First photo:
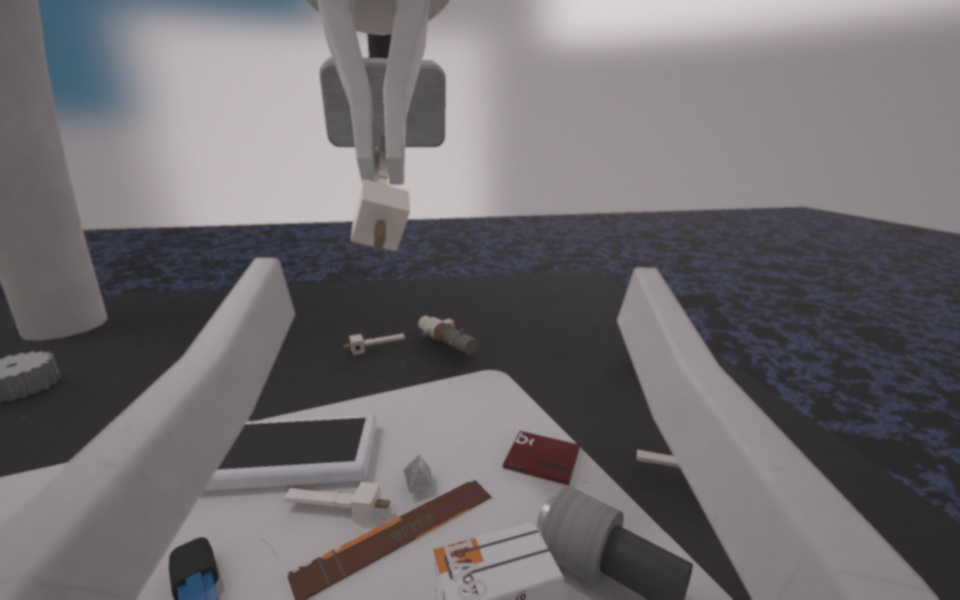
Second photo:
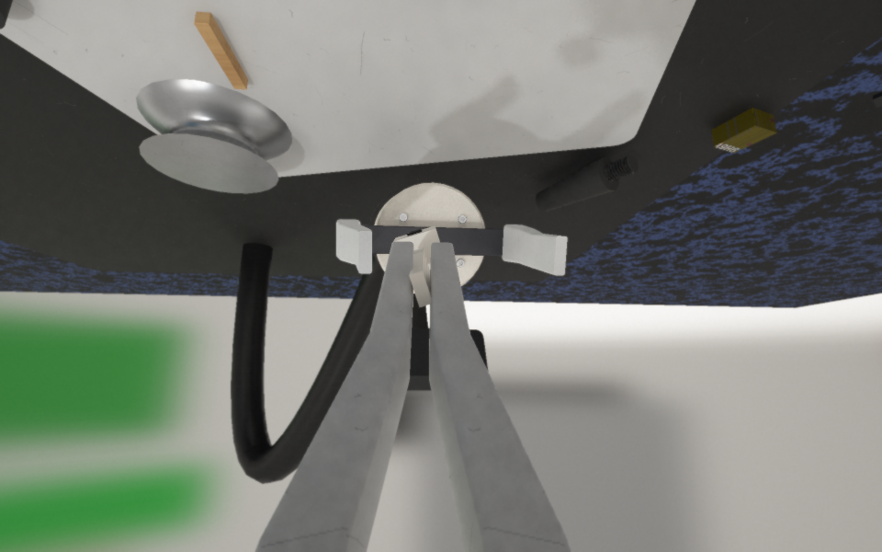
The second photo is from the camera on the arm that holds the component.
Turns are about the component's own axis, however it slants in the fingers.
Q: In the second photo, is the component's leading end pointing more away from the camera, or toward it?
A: away
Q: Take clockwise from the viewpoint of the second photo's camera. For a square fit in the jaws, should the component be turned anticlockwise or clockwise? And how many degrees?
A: 19° clockwise
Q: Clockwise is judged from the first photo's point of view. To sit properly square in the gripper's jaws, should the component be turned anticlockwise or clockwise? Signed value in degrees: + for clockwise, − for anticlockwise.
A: -19
